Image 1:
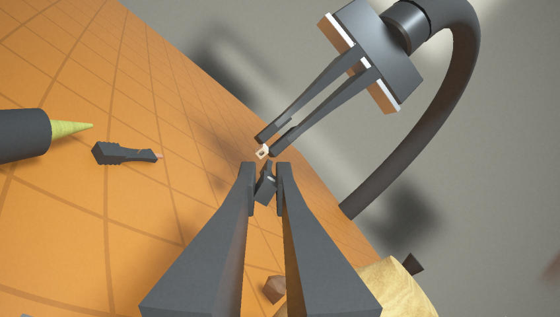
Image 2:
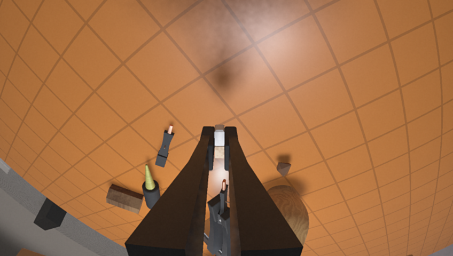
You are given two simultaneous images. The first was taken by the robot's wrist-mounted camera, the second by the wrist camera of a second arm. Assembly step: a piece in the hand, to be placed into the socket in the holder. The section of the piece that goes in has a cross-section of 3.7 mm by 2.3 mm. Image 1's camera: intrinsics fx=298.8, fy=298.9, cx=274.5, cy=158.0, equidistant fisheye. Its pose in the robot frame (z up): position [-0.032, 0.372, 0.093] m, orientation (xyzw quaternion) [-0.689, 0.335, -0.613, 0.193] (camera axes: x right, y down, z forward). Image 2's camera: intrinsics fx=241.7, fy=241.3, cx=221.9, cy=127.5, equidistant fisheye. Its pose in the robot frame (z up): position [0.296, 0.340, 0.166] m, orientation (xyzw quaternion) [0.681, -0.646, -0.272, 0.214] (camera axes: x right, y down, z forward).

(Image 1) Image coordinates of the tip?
(266, 163)

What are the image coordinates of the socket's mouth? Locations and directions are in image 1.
(261, 153)

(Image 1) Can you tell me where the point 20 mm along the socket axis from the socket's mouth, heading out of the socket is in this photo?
(260, 159)

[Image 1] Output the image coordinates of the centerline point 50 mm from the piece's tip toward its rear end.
(265, 187)

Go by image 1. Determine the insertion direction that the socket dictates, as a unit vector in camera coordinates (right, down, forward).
[-0.02, -0.21, 0.98]

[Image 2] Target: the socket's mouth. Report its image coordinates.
(219, 154)

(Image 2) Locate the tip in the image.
(224, 180)

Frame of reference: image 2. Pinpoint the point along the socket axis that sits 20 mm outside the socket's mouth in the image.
(219, 173)

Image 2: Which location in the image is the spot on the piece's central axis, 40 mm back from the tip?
(223, 209)

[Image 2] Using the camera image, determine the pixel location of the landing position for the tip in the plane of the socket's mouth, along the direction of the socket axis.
(224, 156)

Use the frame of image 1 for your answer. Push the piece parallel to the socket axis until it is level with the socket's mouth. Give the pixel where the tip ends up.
(266, 155)

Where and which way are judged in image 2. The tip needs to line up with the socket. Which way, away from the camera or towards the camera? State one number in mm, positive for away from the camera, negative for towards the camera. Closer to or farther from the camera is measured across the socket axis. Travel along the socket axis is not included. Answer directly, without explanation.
+1.8

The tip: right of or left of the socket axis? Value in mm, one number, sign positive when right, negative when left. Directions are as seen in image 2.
+3.5

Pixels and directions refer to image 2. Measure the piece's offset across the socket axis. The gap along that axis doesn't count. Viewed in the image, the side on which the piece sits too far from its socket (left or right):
Right

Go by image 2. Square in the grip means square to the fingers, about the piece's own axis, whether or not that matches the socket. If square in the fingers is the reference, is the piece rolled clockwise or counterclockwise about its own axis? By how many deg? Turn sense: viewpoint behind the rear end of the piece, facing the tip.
Hard to tell from this view: somewhere between 49.0° clockwise and 3.0° clockwise. A closer look or another angle would help.

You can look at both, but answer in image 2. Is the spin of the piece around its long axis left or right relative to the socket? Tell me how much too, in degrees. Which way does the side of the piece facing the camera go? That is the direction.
Can't tell exactly from this view: probably between 28.0° left and 18.0° right. I'd look again from closer, or from another side.

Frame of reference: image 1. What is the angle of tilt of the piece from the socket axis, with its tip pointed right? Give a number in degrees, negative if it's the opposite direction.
0.0
